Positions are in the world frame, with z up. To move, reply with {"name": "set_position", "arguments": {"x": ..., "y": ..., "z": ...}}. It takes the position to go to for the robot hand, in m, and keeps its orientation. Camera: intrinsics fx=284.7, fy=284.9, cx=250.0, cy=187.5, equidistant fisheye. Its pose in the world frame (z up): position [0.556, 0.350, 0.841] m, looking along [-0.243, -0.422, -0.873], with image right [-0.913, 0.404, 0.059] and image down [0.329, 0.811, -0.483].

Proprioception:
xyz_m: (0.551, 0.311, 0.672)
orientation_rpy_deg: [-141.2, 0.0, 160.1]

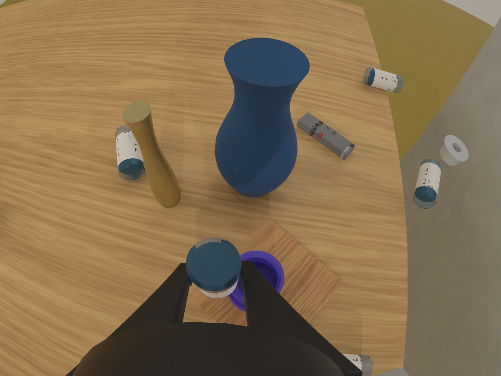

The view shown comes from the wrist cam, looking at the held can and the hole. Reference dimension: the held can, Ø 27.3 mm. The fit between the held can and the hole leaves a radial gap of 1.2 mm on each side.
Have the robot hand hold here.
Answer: {"name": "set_position", "arguments": {"x": 0.551, "y": 0.311, "z": 0.672}}

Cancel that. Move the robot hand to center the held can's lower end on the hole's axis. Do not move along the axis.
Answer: {"name": "set_position", "arguments": {"x": 0.525, "y": 0.319, "z": 0.672}}
